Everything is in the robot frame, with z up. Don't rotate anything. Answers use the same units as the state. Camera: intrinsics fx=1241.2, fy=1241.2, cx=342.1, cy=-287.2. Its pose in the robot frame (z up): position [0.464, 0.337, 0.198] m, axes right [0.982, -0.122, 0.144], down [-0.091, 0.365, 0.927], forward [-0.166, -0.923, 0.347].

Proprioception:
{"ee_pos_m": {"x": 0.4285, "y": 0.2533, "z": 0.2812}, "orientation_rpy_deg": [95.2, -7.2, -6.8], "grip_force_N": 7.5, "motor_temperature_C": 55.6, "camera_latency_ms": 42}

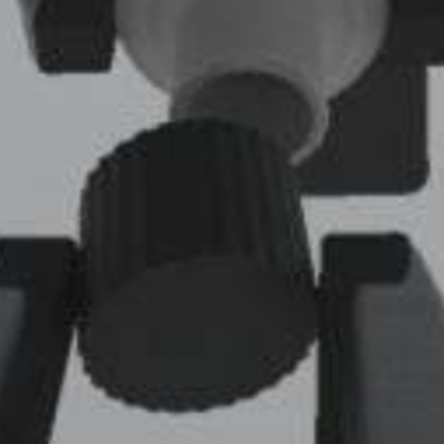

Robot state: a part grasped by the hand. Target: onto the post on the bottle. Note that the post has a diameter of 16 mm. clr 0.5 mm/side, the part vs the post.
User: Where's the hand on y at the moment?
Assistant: 0.2533
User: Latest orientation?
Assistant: [95.2, -7.2, -6.8]
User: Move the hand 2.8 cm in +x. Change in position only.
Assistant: {"x": 0.0280, "y": 0.0000, "z": 0.0000}
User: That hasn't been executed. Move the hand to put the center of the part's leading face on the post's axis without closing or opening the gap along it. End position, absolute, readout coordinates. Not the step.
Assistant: {"x": 0.4340, "y": 0.2526, "z": 0.2802}
